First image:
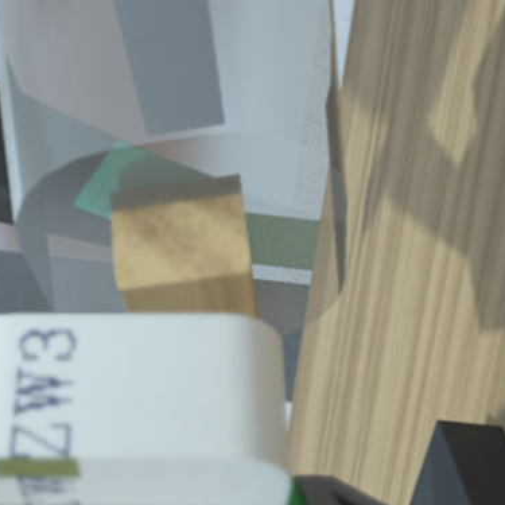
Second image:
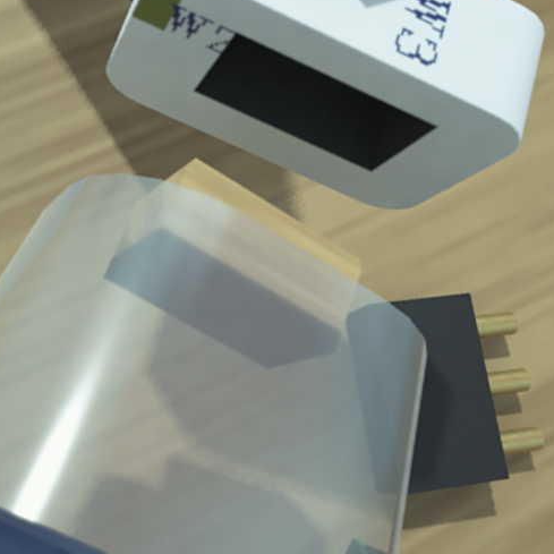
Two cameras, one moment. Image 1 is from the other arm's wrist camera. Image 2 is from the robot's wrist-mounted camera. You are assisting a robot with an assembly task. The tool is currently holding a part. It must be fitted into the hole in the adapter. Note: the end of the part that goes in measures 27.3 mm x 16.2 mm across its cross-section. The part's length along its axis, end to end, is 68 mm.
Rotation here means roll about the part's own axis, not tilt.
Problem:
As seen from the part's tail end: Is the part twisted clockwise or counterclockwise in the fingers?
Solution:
Clockwise

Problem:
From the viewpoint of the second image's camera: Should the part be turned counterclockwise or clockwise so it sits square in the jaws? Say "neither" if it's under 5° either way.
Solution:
Counterclockwise

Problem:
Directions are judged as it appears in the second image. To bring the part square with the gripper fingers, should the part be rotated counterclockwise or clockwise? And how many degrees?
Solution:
8° counterclockwise

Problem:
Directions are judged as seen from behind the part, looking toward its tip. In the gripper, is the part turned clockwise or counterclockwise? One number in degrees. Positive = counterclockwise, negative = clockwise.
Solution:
-8
